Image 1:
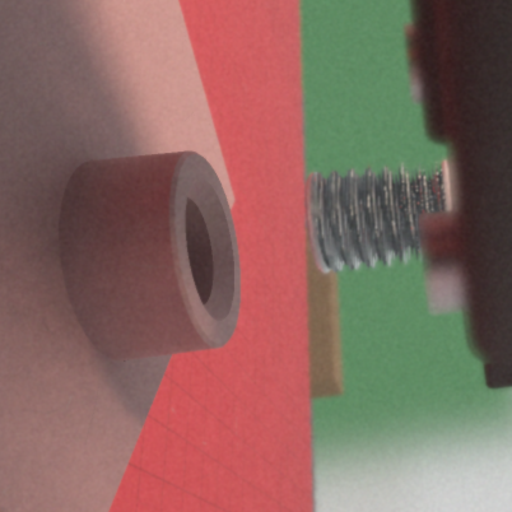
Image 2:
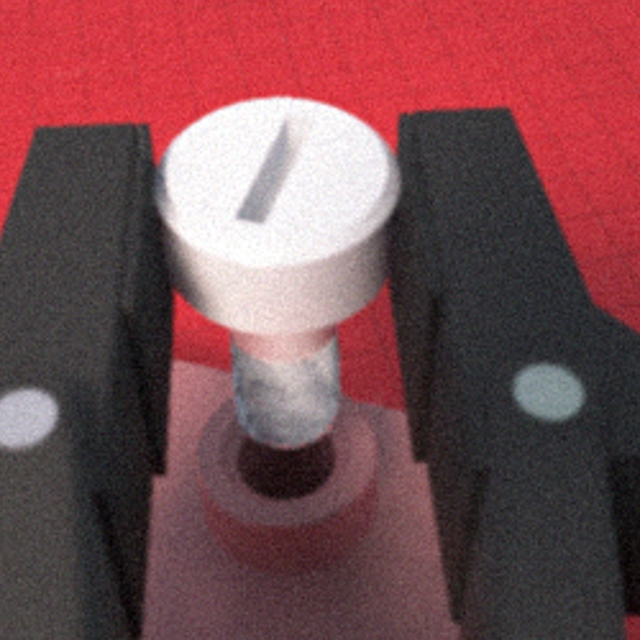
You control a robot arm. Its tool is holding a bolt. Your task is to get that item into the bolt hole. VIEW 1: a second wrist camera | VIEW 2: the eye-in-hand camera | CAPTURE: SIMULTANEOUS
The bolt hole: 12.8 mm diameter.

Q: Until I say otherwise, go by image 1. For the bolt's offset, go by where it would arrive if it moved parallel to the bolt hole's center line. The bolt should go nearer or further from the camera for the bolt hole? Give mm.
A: Further, 3.3 mm.
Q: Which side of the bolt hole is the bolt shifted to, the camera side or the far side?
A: The camera side, 3.3 mm.
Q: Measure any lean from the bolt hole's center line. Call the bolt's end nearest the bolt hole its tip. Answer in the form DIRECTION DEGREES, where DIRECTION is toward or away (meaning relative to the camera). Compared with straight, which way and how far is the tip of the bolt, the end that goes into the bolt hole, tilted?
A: away 3
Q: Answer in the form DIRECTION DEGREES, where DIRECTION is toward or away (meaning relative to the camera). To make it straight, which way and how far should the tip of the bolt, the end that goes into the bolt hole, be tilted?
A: toward 3
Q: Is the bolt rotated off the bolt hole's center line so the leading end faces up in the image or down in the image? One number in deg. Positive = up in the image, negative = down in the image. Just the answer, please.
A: 1
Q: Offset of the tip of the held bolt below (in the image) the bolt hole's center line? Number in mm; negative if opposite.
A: -1.7
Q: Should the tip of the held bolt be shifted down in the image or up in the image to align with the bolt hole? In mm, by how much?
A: Down, 1.7 mm
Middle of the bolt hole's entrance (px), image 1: (212, 249)
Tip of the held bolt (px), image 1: (316, 223)
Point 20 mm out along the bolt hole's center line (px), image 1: (383, 230)
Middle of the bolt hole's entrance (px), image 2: (285, 448)
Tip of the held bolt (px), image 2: (287, 407)
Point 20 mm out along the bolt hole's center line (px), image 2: (273, 343)
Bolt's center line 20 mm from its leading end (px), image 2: (282, 290)
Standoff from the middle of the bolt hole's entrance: 12.7 mm
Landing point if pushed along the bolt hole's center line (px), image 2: (294, 471)
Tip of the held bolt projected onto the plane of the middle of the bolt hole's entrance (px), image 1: (201, 236)
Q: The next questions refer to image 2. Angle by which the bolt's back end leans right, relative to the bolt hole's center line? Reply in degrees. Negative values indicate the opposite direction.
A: 2
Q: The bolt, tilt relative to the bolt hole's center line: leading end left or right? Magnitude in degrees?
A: Left, 2 degrees
